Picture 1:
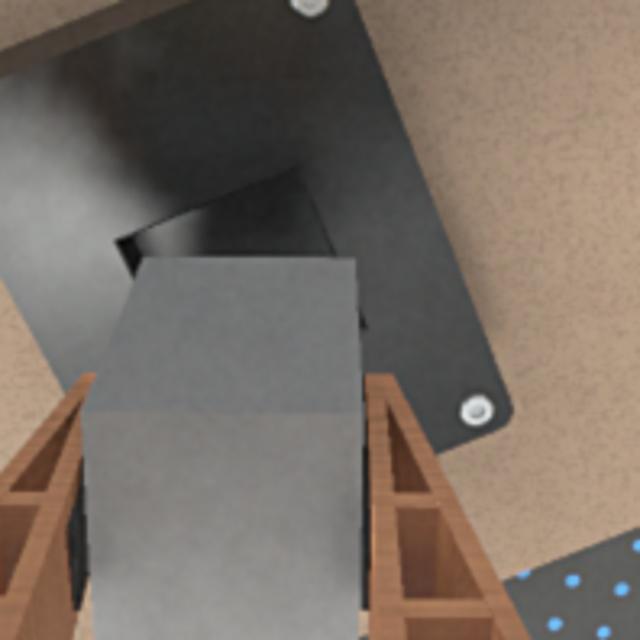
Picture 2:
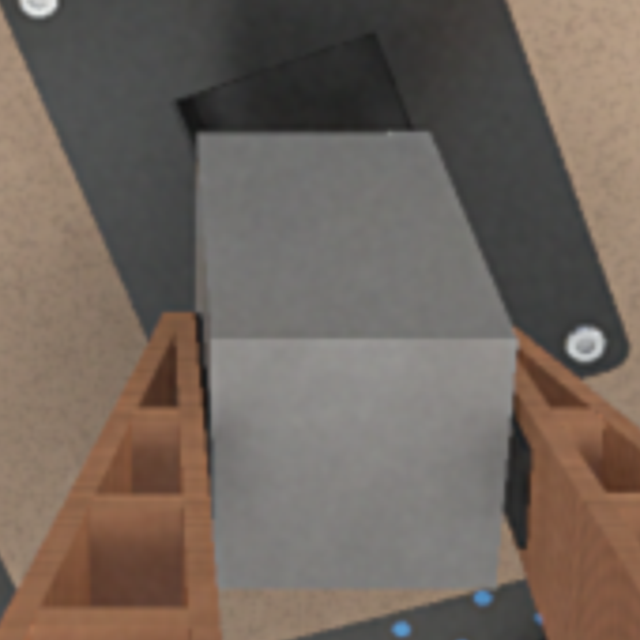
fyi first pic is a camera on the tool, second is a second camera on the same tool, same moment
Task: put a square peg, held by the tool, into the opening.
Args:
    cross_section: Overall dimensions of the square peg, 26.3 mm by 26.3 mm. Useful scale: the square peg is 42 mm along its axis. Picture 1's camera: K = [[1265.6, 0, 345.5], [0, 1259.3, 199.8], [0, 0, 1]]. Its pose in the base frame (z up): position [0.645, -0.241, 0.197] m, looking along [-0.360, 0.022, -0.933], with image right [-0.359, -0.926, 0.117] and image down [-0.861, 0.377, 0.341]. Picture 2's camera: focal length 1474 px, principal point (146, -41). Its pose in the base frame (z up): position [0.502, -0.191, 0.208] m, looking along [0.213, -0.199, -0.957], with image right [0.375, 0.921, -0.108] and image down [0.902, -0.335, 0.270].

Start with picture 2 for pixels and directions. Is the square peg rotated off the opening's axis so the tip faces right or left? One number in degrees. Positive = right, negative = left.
-6

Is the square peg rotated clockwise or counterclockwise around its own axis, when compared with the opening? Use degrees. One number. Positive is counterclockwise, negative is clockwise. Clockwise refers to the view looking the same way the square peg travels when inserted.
-22

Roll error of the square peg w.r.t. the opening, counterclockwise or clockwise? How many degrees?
clockwise, 22°

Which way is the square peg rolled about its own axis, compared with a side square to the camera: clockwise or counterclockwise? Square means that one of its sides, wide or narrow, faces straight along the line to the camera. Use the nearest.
clockwise

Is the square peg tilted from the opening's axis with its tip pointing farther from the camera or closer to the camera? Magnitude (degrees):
closer, 2°

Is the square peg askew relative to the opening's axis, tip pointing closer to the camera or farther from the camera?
closer

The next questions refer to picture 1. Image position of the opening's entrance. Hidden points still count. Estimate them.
(244, 286)

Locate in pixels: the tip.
(250, 353)

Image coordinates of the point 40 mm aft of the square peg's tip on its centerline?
(226, 524)

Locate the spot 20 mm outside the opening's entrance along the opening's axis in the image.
(250, 349)

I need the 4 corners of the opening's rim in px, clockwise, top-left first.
(118, 242), (295, 170), (363, 328), (195, 396)

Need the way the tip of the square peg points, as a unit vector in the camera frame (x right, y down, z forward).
[-0.01, -0.30, 0.95]

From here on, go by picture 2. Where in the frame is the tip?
(309, 236)

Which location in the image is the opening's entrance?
(309, 163)

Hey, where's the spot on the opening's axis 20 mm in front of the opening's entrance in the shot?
(309, 232)

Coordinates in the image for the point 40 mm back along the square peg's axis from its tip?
(355, 454)

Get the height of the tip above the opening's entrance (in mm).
21.2 mm

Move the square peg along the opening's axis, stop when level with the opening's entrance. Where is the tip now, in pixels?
(309, 162)

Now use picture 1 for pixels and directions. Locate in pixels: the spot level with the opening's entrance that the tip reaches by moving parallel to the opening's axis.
(243, 286)

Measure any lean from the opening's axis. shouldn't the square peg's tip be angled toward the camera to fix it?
yes
